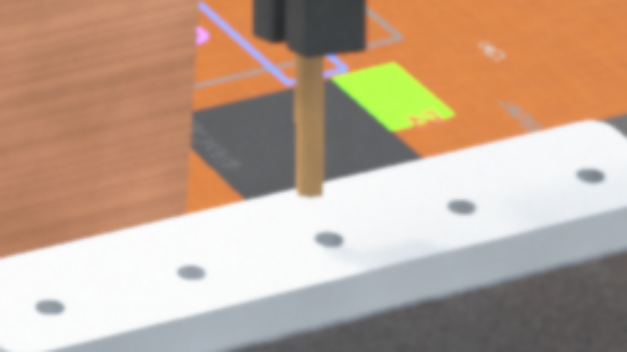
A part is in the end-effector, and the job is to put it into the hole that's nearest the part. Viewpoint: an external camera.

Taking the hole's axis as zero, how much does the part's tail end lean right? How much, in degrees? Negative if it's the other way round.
-5.1

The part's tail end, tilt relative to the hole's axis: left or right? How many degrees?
5.1 deg left

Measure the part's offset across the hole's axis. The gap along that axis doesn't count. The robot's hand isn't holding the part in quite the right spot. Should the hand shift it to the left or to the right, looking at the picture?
It should shift it to the right.

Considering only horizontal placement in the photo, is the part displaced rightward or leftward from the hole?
It's displaced leftward.

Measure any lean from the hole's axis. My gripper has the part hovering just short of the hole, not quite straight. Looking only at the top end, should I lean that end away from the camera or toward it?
Toward the camera.

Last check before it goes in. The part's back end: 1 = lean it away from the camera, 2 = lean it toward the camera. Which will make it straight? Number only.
2

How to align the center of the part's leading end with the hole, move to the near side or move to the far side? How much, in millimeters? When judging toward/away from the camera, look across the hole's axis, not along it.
1 mm to the near side

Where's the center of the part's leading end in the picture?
[310, 195]

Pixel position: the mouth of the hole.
[329, 239]

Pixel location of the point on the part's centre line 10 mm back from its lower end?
[309, 128]

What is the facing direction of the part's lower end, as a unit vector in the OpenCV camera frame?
[0.02, 0.98, 0.20]

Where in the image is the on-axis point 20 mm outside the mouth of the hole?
[339, 122]

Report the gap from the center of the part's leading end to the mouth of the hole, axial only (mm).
7

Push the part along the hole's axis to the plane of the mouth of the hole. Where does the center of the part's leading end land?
[306, 235]
